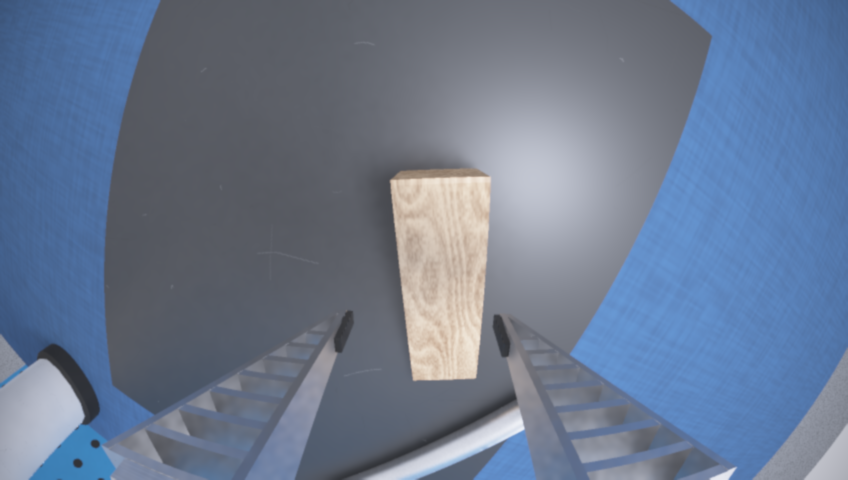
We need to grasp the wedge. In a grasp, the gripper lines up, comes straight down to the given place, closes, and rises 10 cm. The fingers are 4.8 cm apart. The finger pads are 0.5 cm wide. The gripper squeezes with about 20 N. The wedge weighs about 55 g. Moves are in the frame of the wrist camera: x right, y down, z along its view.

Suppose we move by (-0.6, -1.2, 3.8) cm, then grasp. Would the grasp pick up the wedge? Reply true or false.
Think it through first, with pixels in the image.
Open fingertips: (357, 273) and (464, 276)
Their height above the table: 1.9 cm
Way in: a finger hits the wedge at (471, 277).
Answer: false

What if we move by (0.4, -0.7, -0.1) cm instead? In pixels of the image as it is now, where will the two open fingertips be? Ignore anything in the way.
(364, 298) and (505, 301)

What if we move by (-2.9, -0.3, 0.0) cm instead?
(275, 304) and (407, 312)
